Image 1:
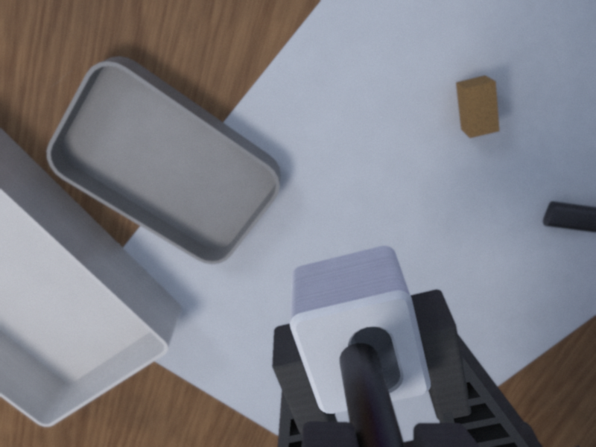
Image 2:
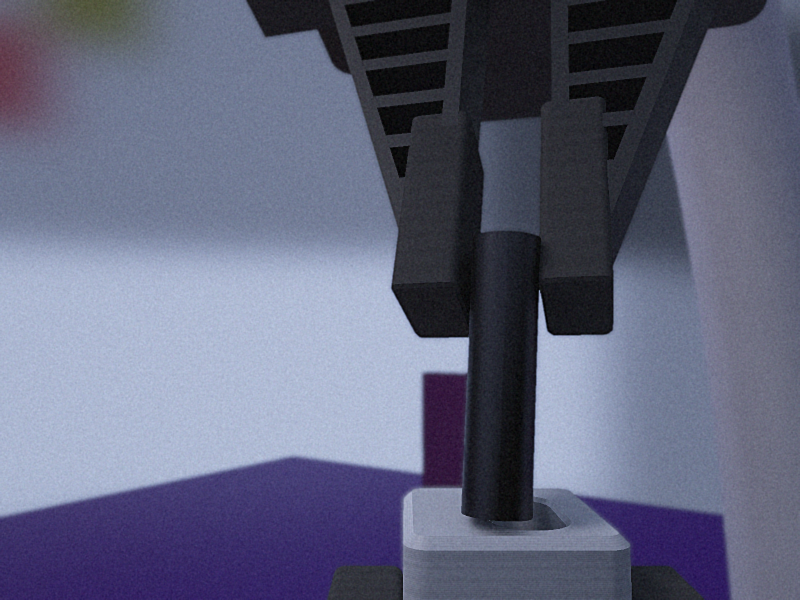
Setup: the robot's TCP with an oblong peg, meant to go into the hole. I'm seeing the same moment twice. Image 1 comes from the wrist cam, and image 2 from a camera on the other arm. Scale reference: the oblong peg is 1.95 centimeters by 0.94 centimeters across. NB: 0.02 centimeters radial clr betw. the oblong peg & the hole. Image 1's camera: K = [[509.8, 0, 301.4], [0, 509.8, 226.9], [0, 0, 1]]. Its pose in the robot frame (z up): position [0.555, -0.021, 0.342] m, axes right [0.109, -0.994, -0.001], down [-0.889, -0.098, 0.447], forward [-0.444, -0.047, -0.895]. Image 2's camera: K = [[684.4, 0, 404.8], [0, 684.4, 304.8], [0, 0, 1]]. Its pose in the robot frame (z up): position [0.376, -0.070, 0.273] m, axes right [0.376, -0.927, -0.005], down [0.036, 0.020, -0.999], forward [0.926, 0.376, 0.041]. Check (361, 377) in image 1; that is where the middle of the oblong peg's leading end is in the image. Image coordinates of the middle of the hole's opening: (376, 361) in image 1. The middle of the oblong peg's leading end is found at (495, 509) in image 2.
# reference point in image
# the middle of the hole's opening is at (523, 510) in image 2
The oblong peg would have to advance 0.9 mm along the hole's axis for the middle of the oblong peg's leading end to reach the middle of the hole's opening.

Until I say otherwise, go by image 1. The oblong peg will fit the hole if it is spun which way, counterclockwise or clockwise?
counterclockwise
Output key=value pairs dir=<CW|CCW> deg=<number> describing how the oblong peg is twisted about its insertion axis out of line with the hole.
dir=CW deg=6.1
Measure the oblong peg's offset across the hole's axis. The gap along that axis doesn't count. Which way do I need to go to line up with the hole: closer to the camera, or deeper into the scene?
Closer to the camera.
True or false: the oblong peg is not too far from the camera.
False
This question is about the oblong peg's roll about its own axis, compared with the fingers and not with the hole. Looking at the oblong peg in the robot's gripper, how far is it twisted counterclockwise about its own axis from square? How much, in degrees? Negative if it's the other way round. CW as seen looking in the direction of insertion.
9.8
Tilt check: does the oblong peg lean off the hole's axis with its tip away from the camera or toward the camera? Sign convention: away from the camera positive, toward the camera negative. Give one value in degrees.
4.4
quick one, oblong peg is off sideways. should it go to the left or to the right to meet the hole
to the right
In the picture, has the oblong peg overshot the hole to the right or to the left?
It has overshot to the left.
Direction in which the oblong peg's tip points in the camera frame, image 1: [-0.03, -0.35, 0.94]
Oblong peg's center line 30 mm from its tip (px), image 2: (503, 296)
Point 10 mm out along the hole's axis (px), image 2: (522, 440)
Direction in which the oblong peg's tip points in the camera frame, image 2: [-0.06, 0.99, -0.13]
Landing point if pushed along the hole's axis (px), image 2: (495, 515)
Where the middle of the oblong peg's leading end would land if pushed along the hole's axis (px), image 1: (361, 374)
